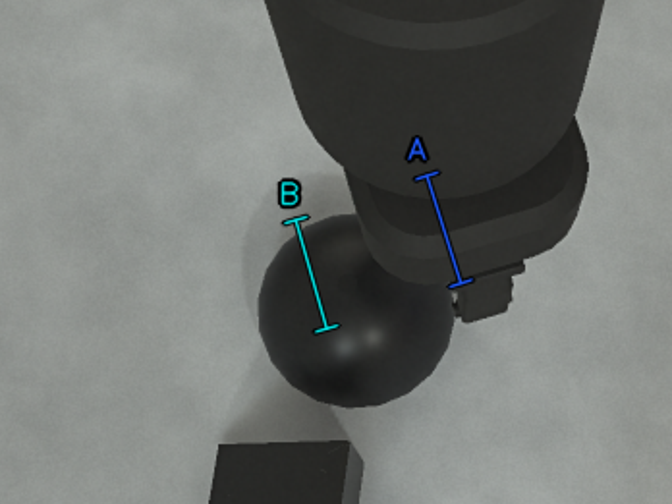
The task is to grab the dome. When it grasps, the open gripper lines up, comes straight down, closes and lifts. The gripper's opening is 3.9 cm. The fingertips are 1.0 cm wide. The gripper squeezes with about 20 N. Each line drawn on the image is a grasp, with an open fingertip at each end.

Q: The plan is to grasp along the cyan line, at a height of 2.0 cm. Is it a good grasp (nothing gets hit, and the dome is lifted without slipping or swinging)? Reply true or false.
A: false
